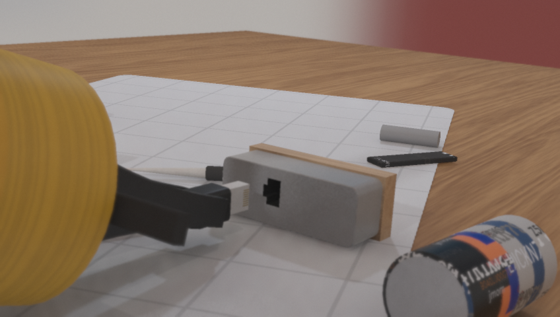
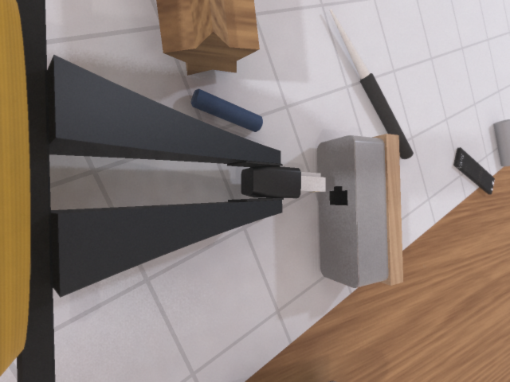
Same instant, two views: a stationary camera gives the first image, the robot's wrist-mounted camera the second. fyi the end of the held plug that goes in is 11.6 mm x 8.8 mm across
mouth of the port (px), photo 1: (273, 192)
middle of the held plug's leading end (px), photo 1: (243, 195)
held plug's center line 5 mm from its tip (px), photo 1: (235, 197)
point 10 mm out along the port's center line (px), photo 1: (259, 197)
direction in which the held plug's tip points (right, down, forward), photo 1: [0.63, -0.15, 0.76]
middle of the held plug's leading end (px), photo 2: (317, 185)
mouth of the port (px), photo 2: (338, 197)
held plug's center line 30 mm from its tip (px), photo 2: (263, 182)
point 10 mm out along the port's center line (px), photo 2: (322, 198)
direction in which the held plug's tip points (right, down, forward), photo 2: [0.89, 0.03, 0.45]
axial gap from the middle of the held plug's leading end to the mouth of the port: 13.0 mm
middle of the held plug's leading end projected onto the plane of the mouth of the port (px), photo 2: (337, 184)
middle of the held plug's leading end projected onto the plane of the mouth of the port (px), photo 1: (261, 189)
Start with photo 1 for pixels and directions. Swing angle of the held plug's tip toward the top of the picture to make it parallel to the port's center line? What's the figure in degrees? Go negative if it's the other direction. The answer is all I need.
1
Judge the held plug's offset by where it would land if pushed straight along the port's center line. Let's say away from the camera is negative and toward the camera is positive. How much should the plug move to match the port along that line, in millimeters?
+6.0 mm
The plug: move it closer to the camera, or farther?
Closer
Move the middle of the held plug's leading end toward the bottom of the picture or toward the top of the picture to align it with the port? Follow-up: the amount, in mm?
down, 2.9 mm
